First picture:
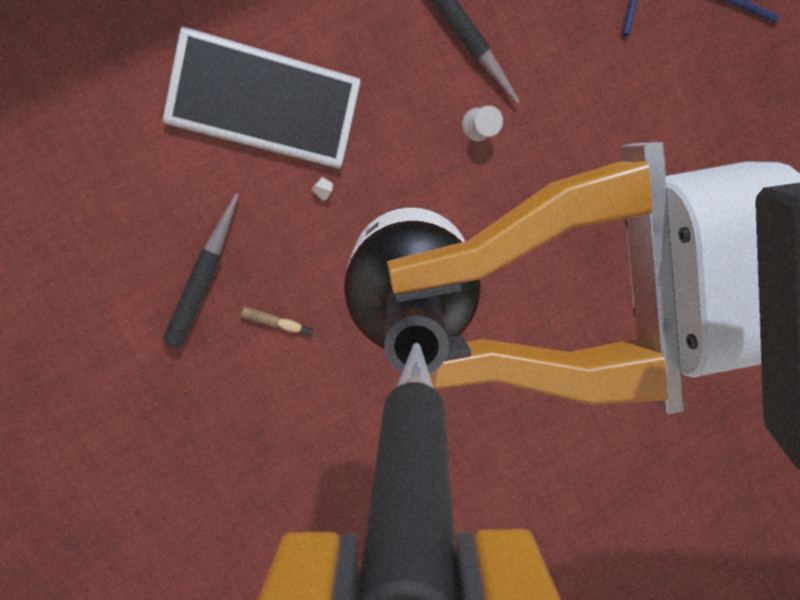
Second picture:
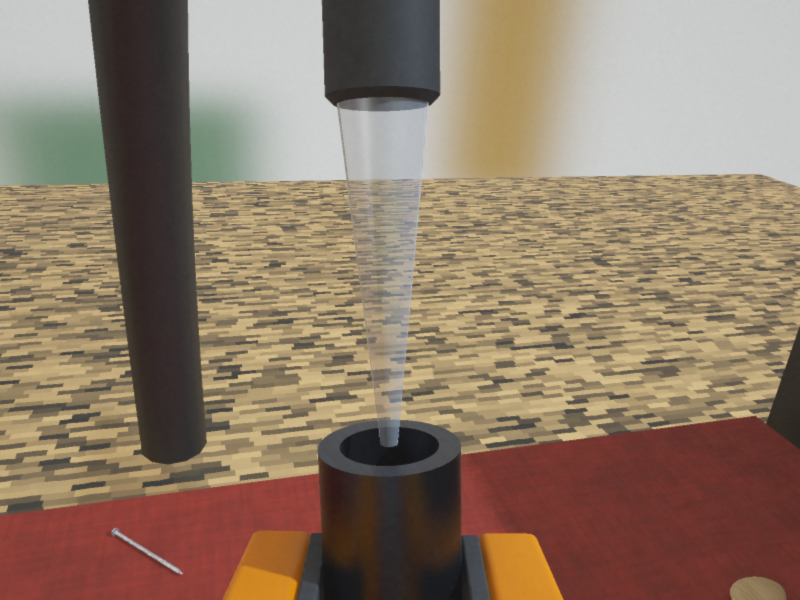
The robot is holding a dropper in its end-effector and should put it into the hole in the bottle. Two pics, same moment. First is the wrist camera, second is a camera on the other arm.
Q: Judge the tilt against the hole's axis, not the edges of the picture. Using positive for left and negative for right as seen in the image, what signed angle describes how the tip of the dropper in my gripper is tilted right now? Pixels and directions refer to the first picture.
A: -2°
